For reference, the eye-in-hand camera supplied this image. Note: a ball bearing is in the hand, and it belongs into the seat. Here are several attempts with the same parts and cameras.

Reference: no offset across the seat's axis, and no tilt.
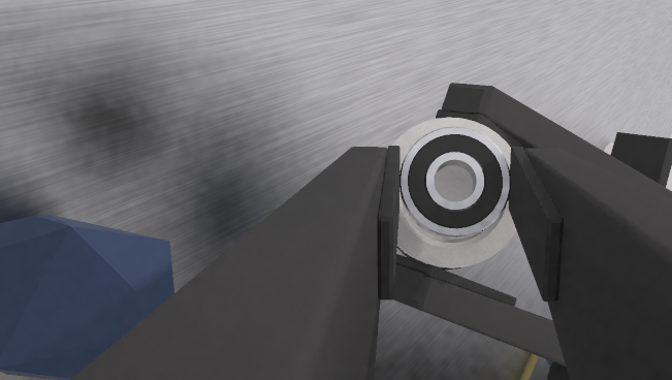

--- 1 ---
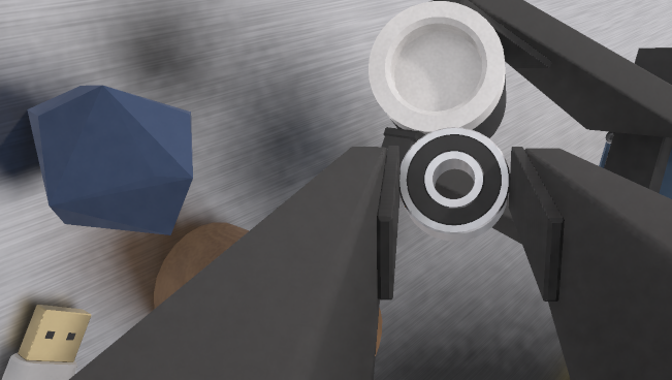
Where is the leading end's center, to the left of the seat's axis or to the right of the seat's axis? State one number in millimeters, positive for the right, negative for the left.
5.2
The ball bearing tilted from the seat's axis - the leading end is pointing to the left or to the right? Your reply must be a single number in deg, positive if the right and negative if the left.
-3
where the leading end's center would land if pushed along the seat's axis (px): x=461, y=198
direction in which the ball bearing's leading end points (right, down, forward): [0.11, 0.34, 0.93]

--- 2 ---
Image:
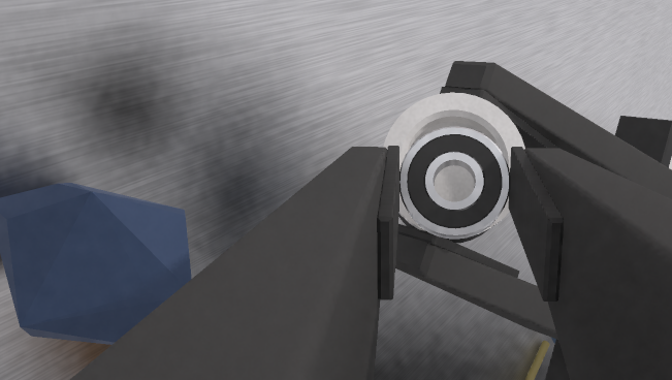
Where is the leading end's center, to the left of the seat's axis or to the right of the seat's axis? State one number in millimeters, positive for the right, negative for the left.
-0.5
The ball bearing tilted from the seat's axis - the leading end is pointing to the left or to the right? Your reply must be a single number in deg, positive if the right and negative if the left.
2
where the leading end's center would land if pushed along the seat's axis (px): x=451, y=193
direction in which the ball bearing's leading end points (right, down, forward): [0.07, 0.20, 0.98]

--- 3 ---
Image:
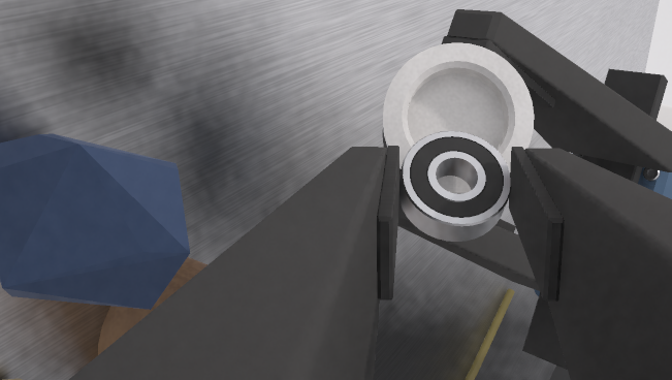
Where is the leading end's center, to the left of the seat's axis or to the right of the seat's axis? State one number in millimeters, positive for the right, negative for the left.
-2.2
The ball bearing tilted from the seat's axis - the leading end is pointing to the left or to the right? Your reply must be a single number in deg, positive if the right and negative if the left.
-4
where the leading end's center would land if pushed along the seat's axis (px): x=448, y=194
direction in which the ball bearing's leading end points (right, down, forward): [-0.09, 0.57, 0.82]
